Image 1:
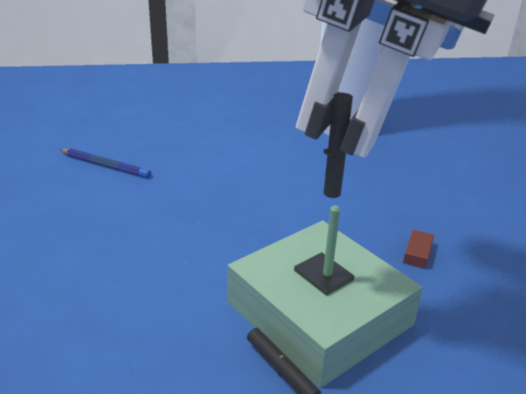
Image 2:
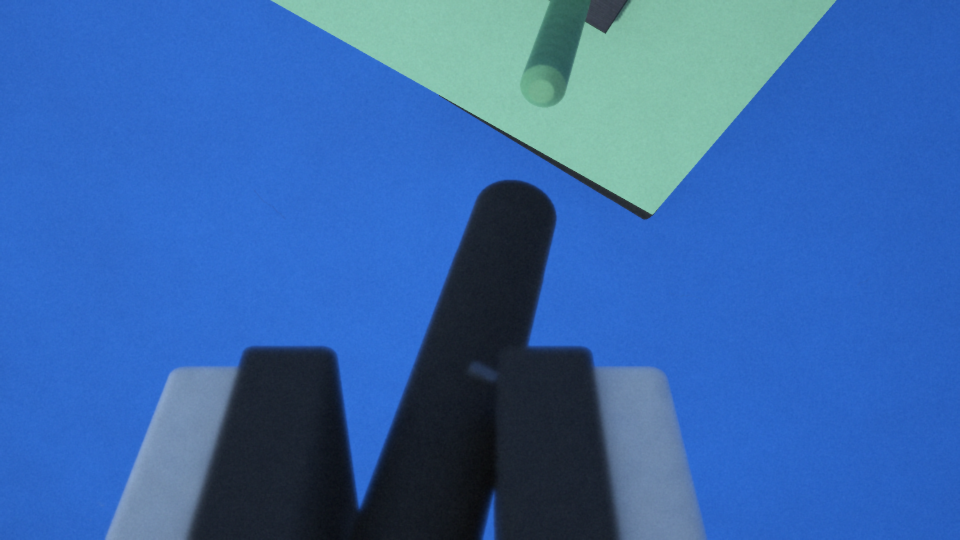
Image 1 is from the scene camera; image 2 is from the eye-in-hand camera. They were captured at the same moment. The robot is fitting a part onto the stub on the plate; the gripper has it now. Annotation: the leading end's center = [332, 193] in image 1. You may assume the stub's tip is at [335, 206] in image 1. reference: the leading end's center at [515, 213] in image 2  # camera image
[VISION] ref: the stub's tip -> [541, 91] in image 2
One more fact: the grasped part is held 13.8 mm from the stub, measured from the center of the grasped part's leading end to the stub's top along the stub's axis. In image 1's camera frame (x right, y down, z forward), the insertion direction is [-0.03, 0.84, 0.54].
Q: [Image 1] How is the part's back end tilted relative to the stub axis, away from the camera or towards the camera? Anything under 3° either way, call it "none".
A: none
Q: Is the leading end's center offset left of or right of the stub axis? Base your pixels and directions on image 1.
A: Left
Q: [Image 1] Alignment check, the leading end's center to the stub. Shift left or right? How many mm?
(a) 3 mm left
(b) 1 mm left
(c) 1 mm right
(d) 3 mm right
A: d
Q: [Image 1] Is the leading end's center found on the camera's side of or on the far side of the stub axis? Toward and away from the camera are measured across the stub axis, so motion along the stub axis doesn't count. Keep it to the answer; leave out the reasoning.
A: Camera's side
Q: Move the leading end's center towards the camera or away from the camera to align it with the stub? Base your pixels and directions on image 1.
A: Away
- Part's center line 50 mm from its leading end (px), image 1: [341, 110]
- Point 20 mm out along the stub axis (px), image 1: [339, 177]
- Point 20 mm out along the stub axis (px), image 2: [512, 179]
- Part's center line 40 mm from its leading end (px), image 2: [430, 493]
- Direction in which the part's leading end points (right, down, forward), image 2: [0.21, -0.62, 0.76]
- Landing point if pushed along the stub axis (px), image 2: [533, 152]
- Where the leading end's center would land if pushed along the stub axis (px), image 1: [329, 214]
